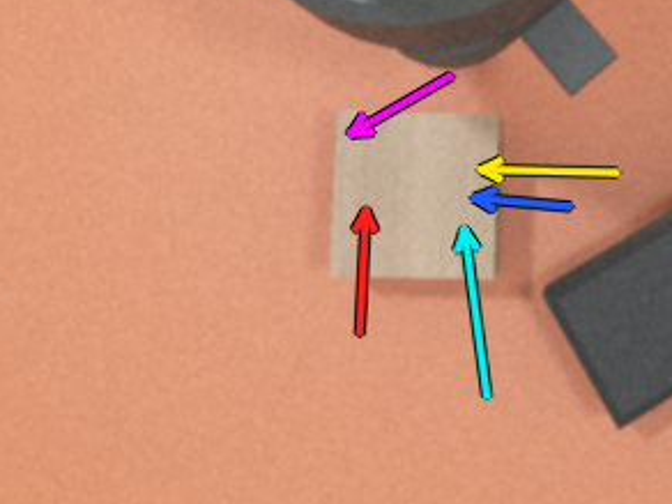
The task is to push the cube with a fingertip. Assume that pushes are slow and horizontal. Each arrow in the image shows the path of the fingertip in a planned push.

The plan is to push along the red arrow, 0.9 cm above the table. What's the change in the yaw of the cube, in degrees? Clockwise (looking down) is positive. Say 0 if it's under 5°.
37
